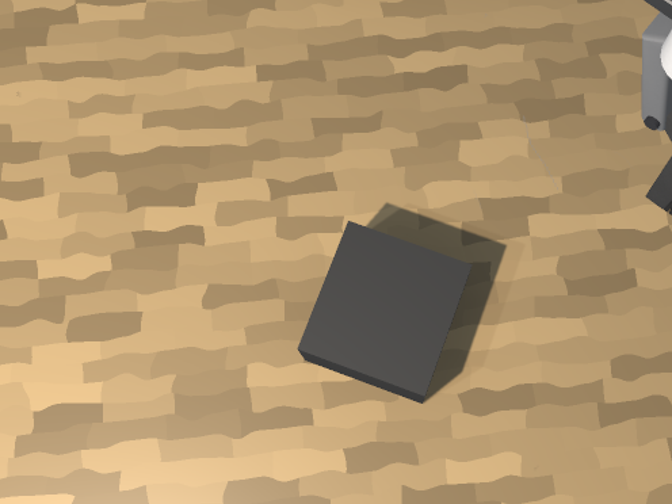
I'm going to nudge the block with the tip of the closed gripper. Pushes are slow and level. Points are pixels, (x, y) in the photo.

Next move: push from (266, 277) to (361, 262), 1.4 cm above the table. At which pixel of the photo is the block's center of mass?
(386, 314)

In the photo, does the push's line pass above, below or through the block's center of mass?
Above it

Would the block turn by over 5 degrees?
Yes
